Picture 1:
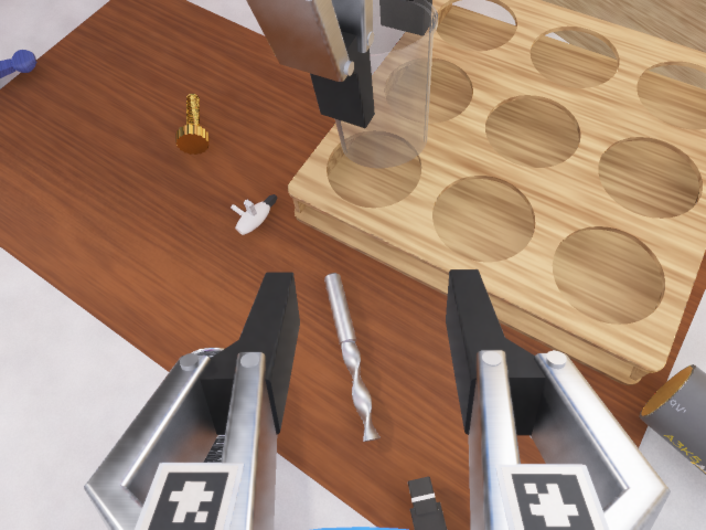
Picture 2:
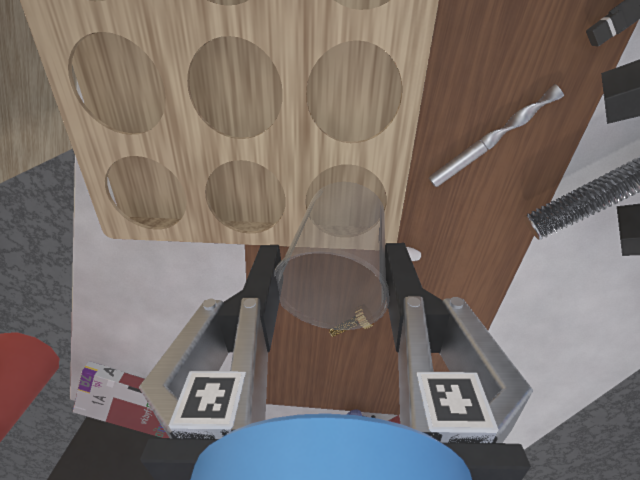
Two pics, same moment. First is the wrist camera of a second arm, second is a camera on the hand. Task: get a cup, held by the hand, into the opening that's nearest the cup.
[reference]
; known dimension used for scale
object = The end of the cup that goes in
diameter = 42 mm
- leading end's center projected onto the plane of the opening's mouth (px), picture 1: [383, 171]
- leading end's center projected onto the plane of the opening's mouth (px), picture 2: [345, 194]
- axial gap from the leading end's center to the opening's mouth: 0.0254 m
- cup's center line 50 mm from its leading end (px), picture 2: [332, 280]
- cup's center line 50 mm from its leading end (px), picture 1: [374, 41]
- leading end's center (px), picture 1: [384, 139]
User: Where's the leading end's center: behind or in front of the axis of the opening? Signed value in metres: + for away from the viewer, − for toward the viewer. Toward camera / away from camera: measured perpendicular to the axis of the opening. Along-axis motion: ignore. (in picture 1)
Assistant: -0.0023
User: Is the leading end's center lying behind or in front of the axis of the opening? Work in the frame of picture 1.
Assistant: in front
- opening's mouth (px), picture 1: [373, 167]
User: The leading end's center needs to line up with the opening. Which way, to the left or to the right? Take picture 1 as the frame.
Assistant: left
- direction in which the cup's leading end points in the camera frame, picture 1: [0.12, 0.62, 0.77]
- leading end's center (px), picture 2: [346, 214]
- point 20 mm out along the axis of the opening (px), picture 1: [373, 143]
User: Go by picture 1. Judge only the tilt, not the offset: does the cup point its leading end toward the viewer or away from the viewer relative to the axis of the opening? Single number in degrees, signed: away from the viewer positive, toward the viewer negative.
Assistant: -12
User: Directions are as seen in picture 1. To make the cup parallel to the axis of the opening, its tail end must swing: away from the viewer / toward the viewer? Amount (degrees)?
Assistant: toward, 12°
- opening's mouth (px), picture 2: [345, 203]
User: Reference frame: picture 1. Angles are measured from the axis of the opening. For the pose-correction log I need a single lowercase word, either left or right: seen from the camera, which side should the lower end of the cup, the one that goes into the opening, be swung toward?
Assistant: left
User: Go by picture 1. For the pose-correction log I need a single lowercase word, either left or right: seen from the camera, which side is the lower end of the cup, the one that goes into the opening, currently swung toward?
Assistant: right
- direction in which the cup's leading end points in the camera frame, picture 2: [0.19, -0.66, 0.73]
